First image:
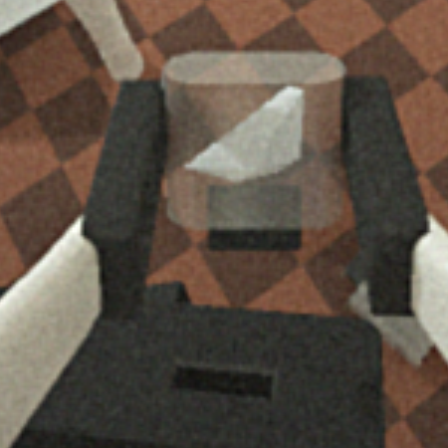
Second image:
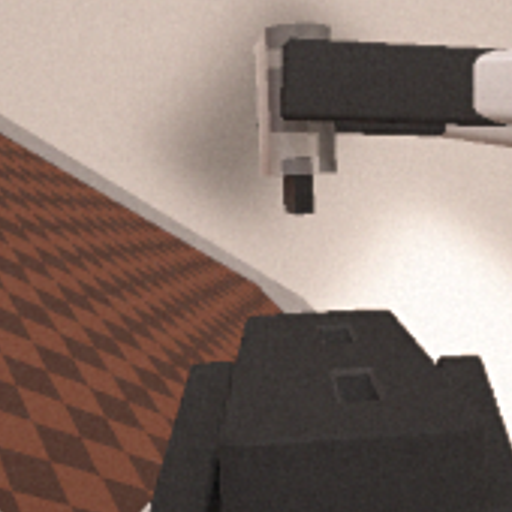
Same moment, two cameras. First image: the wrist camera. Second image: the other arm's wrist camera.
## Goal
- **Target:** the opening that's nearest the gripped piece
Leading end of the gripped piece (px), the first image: [254, 245]
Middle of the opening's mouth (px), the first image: [222, 378]
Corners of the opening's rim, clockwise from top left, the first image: [176, 362], [273, 371], [271, 394], [170, 384]
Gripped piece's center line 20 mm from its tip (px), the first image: [254, 136]
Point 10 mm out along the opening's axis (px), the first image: [221, 327]
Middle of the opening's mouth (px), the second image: [337, 333]
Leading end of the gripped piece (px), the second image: [298, 213]
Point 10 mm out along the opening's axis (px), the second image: [334, 277]
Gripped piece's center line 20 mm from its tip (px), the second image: [293, 103]
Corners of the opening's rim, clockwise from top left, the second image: [321, 326], [347, 324], [355, 341], [326, 343]
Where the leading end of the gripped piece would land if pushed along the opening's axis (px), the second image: [304, 330]
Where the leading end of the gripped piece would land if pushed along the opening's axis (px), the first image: [254, 354]
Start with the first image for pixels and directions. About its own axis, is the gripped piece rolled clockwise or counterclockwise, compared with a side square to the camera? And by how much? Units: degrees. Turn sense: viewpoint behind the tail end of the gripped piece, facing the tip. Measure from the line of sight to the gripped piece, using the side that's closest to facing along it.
0°
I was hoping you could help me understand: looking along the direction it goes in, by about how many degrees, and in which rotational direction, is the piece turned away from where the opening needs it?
7° counterclockwise
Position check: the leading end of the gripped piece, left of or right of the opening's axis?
Right
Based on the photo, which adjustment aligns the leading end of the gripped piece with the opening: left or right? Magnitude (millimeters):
5 mm left
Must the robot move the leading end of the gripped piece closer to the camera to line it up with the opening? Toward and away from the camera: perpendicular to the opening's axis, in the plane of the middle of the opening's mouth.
Yes
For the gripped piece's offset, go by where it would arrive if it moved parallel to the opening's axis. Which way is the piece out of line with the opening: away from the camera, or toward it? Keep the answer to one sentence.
It is out of line away from the camera.
